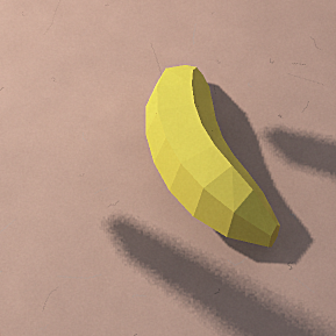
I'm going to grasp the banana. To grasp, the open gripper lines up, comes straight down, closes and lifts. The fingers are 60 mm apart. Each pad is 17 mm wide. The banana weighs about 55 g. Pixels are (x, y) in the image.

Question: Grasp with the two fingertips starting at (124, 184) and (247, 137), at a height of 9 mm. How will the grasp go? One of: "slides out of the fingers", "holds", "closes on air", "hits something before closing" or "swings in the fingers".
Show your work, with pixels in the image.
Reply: Way in: clear.
The fingers overlap it by 20 mm from their tips.
Width at the pads: 33 mm
Once gripped, the pads press on it head-on.
Weight: about 55 g
Center of mass: (197, 148), 4 mm horizontally from the middle of where it's gripped
The pads can hold that.
Answer: holds
